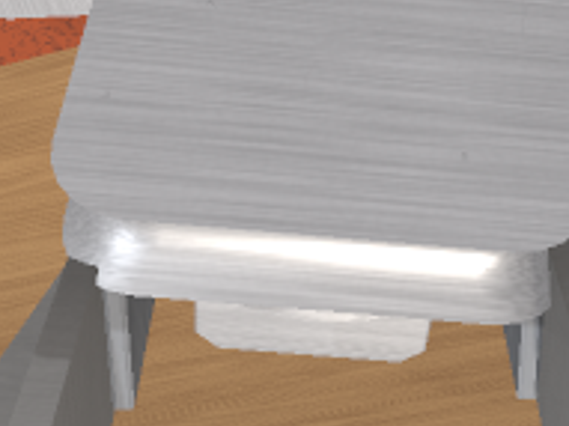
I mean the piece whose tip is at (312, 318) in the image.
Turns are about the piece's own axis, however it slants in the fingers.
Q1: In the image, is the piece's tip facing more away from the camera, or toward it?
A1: away
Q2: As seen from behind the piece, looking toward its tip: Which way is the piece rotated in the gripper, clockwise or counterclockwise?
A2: clockwise
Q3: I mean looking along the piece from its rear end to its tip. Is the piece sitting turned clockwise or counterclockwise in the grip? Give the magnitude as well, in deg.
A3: clockwise, 5 degrees
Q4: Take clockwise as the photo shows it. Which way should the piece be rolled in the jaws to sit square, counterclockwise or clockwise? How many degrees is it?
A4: counterclockwise, 5 degrees
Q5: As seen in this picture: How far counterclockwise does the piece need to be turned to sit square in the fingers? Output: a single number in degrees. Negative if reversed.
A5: 5
